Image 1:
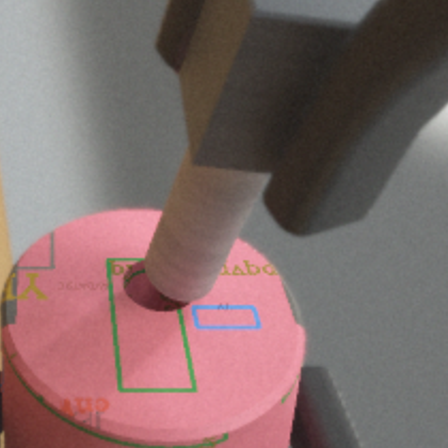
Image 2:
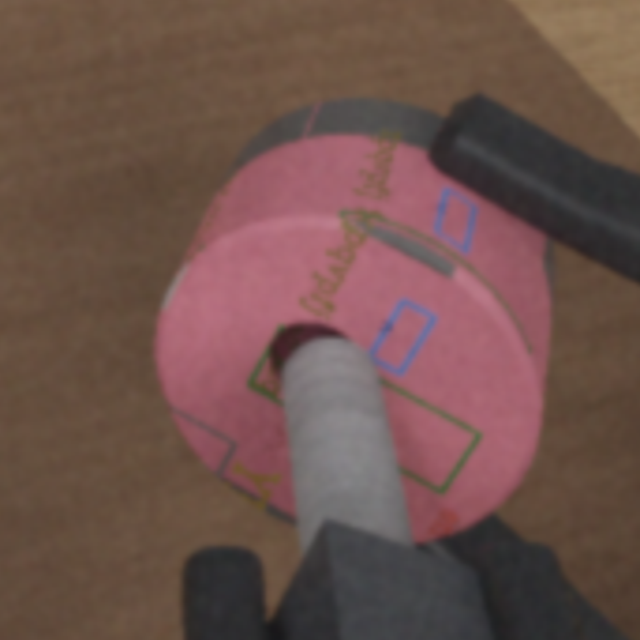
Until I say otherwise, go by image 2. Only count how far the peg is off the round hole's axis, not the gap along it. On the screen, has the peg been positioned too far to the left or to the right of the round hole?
It has been positioned too far to the right.
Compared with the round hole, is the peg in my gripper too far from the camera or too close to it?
It's too close to the camera.
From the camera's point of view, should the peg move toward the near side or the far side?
Toward the far side.
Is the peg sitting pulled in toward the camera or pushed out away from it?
Pulled in toward the camera, 2 mm.
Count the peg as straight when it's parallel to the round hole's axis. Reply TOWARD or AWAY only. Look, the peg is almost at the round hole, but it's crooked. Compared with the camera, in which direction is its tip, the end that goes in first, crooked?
AWAY
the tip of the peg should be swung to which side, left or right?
right
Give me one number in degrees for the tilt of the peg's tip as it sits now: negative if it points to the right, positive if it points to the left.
+16°
